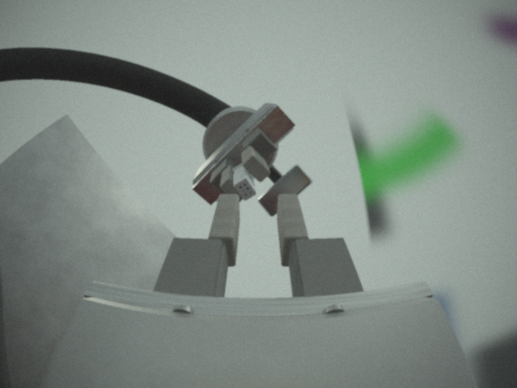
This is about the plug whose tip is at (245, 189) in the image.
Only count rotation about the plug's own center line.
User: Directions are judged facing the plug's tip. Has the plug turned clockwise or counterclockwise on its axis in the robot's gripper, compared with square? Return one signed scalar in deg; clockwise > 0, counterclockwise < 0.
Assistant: +12
